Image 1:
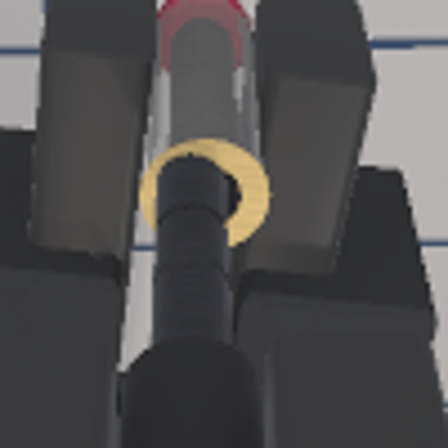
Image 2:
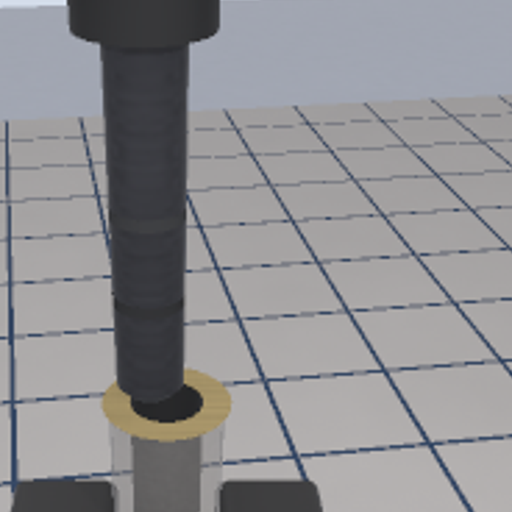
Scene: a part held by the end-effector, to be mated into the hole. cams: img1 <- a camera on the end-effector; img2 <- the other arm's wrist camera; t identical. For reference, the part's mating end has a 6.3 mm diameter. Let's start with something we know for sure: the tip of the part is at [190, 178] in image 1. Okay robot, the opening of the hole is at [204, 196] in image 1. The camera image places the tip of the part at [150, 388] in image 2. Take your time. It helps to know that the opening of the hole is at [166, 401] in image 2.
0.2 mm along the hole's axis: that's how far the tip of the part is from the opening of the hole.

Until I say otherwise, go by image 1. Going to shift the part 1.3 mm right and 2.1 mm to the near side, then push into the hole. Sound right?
Not yet. That move goes the wrong way. Move the part 1.3 mm right and 2.1 mm to the far side. Then guide it straight in.
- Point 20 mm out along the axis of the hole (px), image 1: [207, 329]
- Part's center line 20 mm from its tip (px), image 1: [191, 310]
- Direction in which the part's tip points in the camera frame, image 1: [0.01, -0.68, 0.74]
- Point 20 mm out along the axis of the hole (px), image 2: [166, 183]
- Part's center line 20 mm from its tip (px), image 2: [146, 172]
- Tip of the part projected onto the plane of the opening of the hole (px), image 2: [150, 390]
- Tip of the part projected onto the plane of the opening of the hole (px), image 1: [190, 177]
